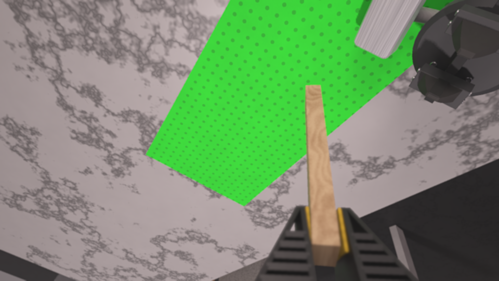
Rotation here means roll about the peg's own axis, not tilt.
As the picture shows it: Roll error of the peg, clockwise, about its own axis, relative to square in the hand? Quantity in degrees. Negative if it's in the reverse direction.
-7.0
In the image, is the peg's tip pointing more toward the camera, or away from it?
Away
